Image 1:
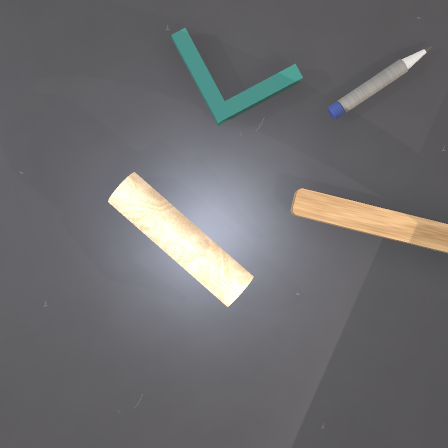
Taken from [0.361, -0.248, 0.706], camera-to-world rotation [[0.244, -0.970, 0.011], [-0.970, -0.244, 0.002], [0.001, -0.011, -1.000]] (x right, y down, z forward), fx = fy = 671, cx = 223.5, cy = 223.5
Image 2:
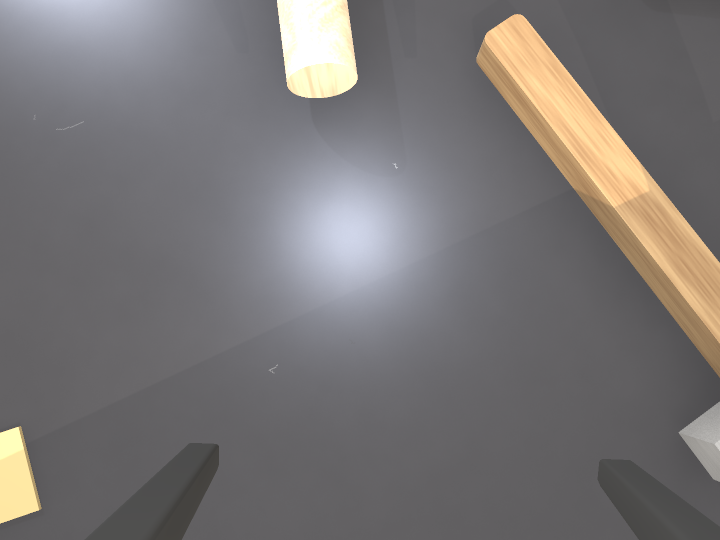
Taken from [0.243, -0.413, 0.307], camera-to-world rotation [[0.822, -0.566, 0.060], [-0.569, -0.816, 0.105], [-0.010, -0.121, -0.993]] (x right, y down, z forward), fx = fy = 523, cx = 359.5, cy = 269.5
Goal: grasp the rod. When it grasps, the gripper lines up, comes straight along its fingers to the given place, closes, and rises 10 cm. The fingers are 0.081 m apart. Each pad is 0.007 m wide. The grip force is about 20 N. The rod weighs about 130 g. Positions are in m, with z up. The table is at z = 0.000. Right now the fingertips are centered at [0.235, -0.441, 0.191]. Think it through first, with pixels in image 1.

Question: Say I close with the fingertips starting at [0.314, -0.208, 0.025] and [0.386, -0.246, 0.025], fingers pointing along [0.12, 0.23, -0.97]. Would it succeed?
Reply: Open fingertips: [174, 266] and [227, 206]
Their height above the table: 0.025 m
Way in: clear.
The fingers overlap it by 0.018 m from their tips.
Width at the pads: 0.039 m
Once gripped, the pads press on it about 10° from head-on.
Weight: about 130 g
Center of mass: [181, 239]
The pads can hold that.
Answer: Yes
